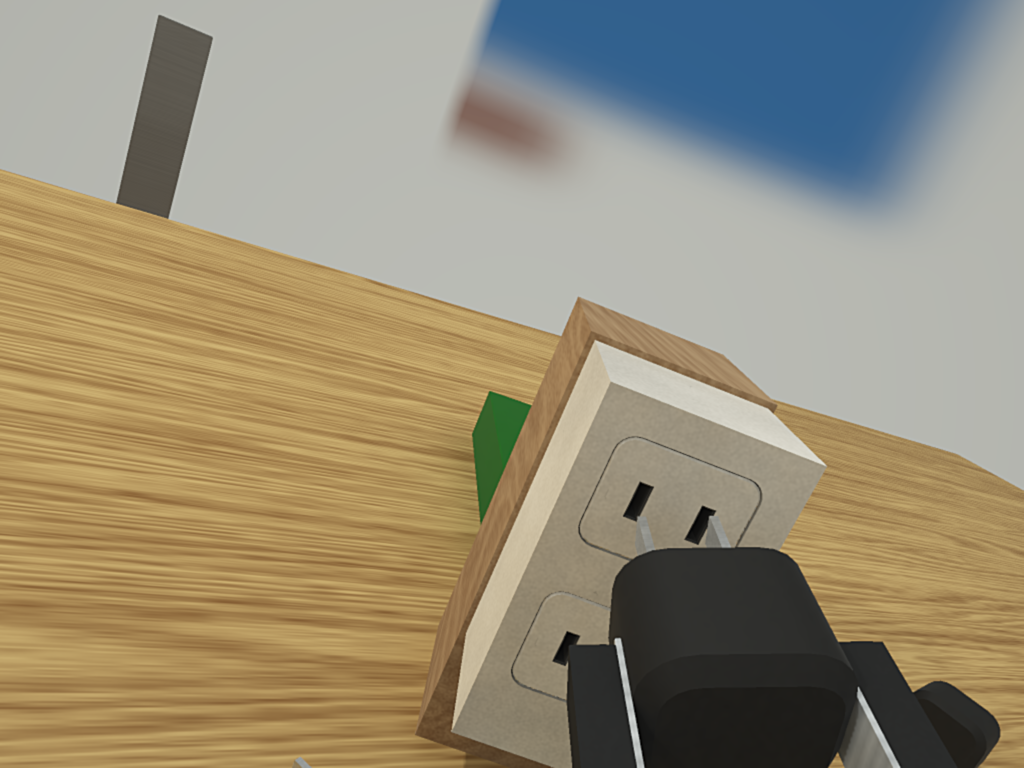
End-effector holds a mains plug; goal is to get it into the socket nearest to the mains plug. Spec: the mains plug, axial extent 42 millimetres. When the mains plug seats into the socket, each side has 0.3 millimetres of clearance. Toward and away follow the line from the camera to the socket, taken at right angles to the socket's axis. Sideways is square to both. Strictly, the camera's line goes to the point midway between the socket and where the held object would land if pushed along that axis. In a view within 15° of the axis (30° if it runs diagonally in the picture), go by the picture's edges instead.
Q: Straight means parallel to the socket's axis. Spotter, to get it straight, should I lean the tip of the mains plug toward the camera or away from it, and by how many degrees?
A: Away from the camera, 12°

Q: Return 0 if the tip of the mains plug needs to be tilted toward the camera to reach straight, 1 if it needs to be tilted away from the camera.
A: 1

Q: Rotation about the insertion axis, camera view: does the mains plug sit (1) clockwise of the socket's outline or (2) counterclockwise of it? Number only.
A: 2

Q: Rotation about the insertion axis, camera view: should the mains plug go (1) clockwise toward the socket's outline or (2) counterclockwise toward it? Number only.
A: 1
